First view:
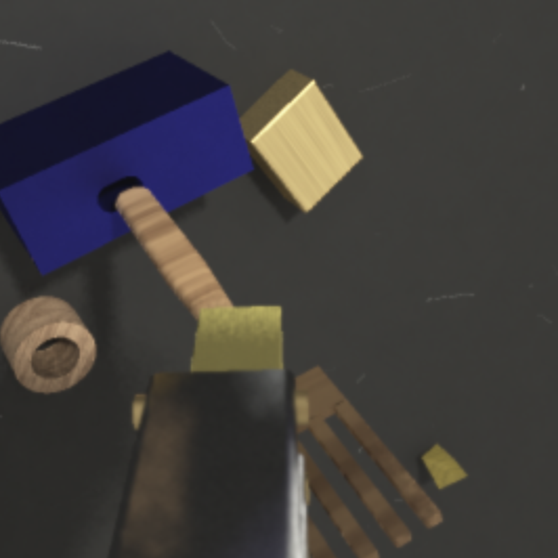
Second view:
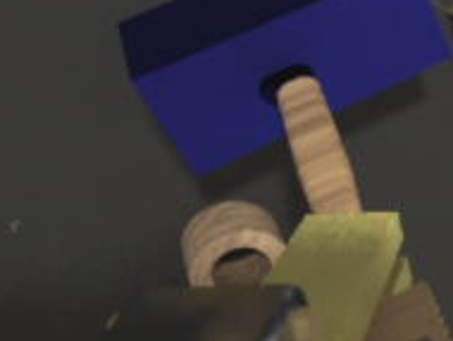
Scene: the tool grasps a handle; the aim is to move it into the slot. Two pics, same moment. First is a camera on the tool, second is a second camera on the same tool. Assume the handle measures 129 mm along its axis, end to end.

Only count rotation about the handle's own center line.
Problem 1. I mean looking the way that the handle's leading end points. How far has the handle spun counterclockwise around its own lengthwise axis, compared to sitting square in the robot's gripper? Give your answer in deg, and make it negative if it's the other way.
13

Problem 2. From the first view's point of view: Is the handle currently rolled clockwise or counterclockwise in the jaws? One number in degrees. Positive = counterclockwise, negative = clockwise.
13

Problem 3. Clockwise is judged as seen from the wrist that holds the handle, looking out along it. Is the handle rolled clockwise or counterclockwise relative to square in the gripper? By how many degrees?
13° counterclockwise
